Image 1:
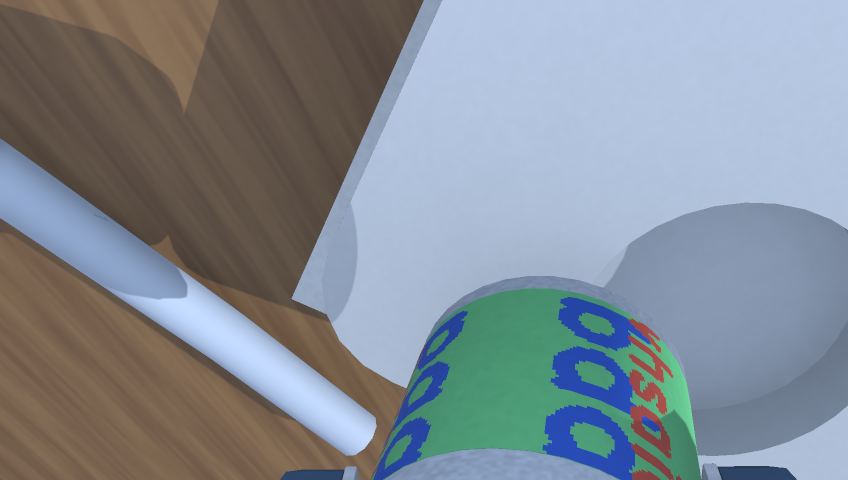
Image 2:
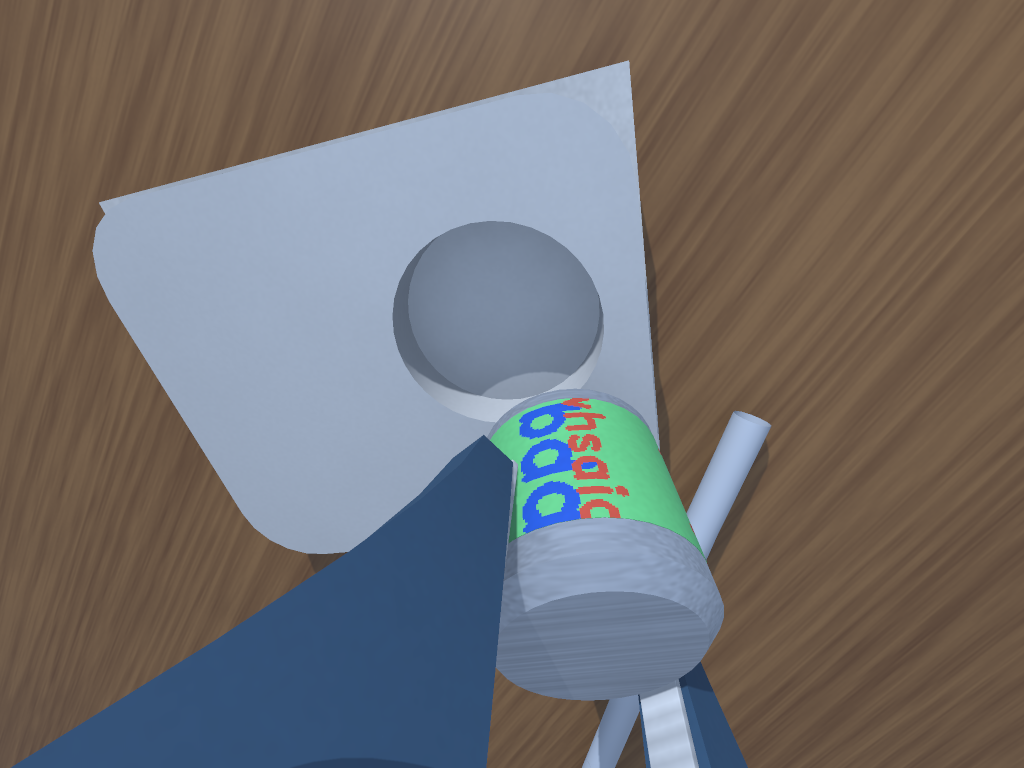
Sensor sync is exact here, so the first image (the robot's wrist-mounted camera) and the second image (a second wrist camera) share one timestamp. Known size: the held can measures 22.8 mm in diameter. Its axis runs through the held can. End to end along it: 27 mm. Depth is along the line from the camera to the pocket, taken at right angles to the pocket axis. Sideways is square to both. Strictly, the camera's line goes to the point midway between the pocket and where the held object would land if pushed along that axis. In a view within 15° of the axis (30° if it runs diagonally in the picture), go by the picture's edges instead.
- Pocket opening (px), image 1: [727, 341]
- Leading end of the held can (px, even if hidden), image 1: [549, 374]
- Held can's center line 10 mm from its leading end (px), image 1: [539, 455]
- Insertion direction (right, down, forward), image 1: [0.09, -0.46, 0.88]
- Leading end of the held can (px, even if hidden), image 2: [566, 449]
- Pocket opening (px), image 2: [496, 332]
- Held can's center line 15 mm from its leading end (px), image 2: [581, 541]
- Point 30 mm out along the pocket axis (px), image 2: [450, 467]
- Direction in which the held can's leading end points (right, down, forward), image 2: [-0.01, -0.55, 0.83]
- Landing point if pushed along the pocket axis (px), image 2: [565, 422]
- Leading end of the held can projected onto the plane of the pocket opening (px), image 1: [544, 330]
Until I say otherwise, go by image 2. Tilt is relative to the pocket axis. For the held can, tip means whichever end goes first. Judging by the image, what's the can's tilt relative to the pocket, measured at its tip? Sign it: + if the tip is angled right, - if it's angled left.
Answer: -6°
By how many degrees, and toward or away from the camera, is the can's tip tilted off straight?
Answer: 6 degrees, toward the camera.
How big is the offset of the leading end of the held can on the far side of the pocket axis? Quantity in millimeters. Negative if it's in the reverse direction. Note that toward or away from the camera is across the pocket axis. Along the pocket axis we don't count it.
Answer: 13.2
